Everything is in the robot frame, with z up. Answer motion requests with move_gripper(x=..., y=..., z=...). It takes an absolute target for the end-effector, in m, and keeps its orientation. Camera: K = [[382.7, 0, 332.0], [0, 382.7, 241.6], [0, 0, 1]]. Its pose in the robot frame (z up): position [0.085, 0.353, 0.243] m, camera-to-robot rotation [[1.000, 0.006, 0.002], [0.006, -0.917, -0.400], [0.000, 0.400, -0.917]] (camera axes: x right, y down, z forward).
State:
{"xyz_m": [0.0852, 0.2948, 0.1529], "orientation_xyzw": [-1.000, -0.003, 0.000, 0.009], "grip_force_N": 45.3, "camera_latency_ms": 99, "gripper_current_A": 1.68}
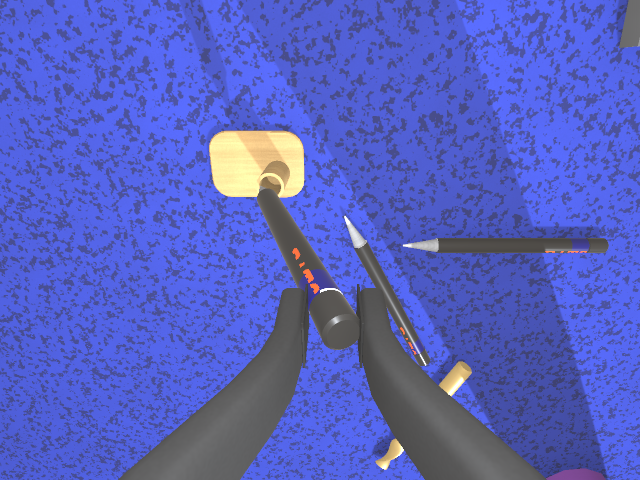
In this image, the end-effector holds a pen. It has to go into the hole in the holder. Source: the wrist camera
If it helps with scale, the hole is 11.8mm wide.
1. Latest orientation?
[-1.000, -0.003, 0.000, 0.009]
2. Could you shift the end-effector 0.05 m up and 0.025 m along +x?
move_gripper(x=0.1102, y=0.2948, z=0.2029)
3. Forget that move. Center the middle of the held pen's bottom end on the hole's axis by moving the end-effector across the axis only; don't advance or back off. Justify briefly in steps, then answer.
Now at [0.0852, 0.2948, 0.1529]
Move by [0.0052, -0.0001, 0.0000]
x: 0.0852 + 0.0052 = 0.0904
y: 0.2948 - 0.0001 = 0.2947
z: 0.1529 + 0.0000 = 0.1529
Final answer: move_gripper(x=0.0904, y=0.2947, z=0.1529)
